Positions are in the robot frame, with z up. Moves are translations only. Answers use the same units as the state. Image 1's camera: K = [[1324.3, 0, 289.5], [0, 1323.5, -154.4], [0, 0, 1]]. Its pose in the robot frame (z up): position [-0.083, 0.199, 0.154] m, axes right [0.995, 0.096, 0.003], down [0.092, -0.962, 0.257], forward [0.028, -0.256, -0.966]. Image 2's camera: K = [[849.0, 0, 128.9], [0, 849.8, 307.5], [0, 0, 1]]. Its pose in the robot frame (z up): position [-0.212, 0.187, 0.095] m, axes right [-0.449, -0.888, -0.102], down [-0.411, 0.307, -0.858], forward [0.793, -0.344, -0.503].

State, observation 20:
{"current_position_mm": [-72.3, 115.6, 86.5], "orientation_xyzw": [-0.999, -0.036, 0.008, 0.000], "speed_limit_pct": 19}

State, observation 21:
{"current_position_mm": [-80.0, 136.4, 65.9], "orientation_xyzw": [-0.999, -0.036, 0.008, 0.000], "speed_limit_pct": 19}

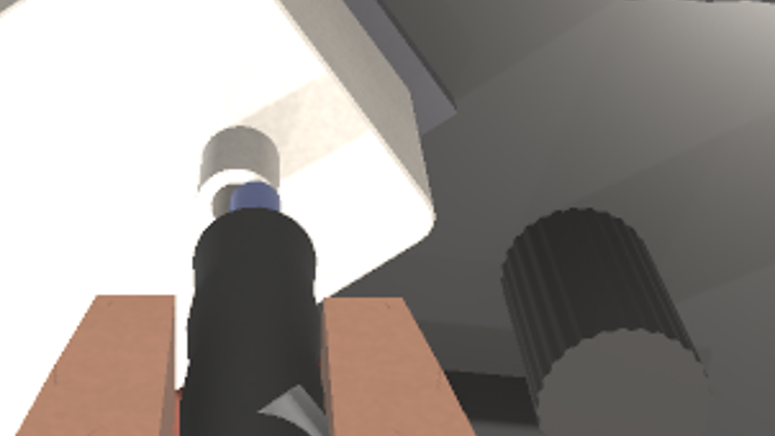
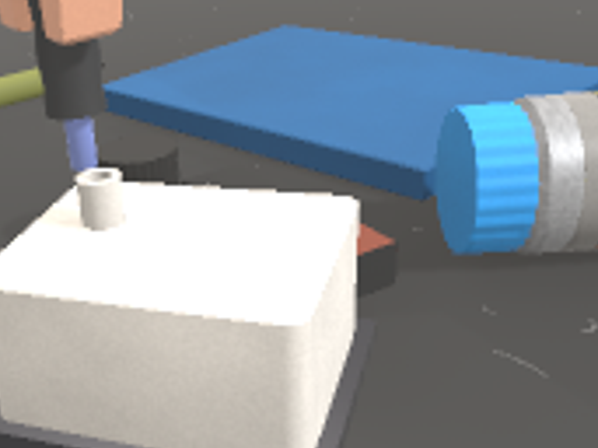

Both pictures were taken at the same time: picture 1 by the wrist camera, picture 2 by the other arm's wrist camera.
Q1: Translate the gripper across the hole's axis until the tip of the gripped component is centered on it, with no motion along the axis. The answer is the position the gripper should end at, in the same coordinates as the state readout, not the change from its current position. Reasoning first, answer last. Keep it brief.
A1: Now at [-80.0, 136.4, 65.9]
Move by [-1.6, -1.7, 0.0]
x: -80.0 - 1.6 = -81.6
y: 136.4 - 1.7 = 134.7
z: 65.9 + 0.0 = 65.9
=> [-81.6, 134.7, 65.9]

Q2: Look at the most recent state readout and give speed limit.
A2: 19%

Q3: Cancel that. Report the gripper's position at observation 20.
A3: [-72.3, 115.6, 86.5]

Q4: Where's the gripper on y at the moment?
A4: 136.4

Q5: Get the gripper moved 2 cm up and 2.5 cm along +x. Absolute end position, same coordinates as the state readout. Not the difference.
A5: [-55.0, 136.4, 85.9]
